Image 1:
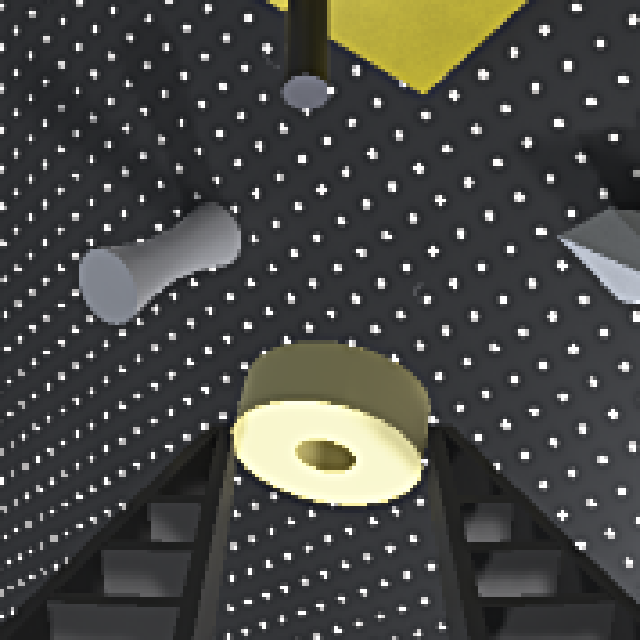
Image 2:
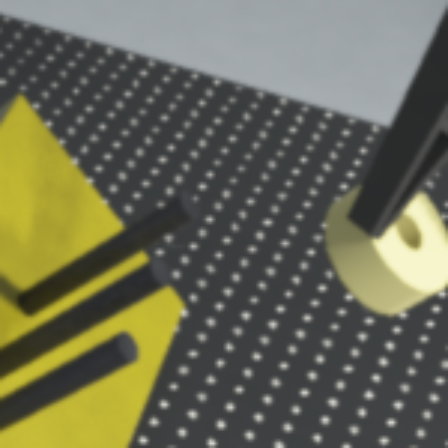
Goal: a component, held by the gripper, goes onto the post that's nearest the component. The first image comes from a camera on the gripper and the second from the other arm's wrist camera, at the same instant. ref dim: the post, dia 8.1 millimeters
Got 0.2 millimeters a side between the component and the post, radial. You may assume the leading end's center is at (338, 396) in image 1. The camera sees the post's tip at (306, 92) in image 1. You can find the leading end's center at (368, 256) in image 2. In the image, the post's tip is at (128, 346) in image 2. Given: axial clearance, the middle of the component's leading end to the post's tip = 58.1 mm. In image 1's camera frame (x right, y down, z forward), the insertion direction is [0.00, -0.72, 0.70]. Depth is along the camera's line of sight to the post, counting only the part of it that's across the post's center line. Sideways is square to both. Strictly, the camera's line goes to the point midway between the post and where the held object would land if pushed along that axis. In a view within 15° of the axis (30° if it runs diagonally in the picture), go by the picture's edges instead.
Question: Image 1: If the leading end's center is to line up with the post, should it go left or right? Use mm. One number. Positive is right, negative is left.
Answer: -5.3
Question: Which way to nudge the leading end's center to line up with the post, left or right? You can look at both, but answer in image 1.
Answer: Left
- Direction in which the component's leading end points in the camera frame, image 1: [0.18, -0.70, 0.69]
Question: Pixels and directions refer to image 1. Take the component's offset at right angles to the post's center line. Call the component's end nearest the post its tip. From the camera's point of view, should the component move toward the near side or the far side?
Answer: Toward the near side.
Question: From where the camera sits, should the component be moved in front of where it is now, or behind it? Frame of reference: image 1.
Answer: in front
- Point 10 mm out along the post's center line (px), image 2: (162, 328)
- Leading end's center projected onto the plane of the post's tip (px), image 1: (336, 114)
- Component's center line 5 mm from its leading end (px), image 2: (388, 244)
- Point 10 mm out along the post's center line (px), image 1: (305, 133)
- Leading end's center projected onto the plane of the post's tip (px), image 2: (145, 370)
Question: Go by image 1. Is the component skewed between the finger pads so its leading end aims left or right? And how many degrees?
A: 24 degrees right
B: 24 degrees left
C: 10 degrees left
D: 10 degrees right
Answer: D
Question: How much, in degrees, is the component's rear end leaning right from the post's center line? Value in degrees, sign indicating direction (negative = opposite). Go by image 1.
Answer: -10
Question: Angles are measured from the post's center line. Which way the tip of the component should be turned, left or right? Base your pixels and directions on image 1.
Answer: It should be turned to the left.
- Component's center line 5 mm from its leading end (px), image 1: (332, 426)
